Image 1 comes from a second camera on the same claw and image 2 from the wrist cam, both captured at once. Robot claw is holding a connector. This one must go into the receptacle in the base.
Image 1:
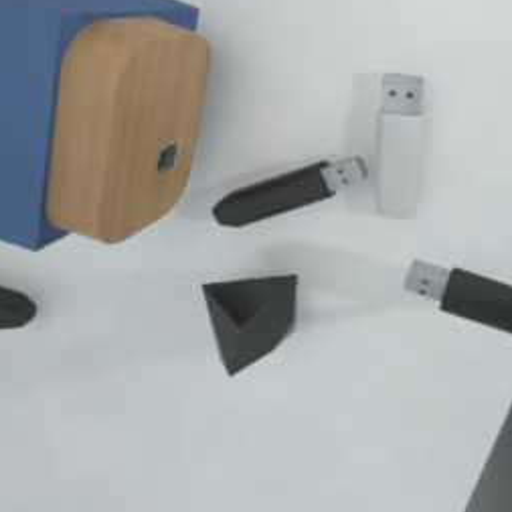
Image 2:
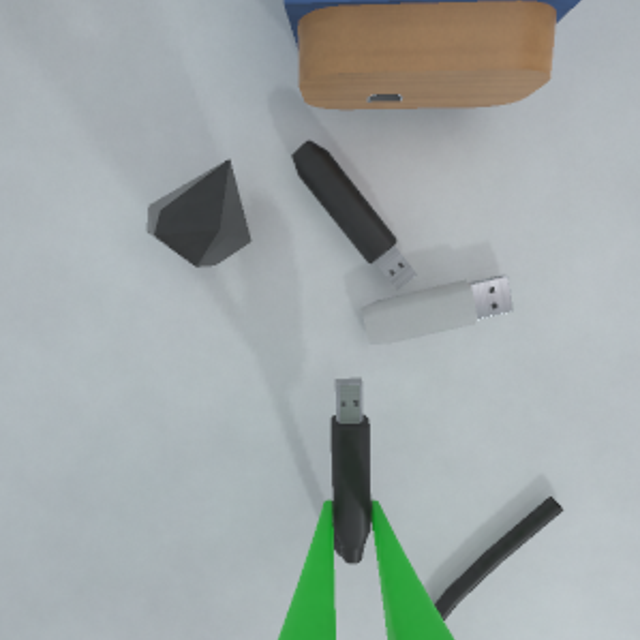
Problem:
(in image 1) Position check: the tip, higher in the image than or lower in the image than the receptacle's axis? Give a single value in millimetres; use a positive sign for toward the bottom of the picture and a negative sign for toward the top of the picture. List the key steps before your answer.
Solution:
Tip at (408, 275), receptacle at (167, 158)
Gap along the axis ≈ 77.2 mm
Pushed straight in, it lands at (154, 189)
Its miss has a component of 34.3 px toward the bottom of the picture
Scale that way ≈ 3.6 px/mm
Offset = 34.3 / 3.6 = 9.5 mm
So: 9.5
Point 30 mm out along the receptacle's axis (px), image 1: (267, 192)
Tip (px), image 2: (348, 381)
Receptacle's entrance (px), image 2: (385, 97)
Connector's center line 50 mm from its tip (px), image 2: (352, 533)
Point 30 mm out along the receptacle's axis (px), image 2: (382, 215)
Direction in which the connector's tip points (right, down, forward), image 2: [-0.03, -0.98, -0.21]
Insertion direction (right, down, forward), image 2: [-0.01, -0.97, -0.24]
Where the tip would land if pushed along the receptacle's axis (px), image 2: (350, 95)
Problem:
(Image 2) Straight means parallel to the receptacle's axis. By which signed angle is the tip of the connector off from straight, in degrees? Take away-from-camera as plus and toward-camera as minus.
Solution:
+2°
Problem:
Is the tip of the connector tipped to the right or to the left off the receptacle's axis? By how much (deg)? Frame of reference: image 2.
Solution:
Left, 2 deg
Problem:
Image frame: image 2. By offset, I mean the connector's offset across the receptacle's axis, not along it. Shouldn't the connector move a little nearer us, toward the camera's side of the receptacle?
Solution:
No
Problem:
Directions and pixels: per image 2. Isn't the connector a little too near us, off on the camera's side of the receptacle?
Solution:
Yes
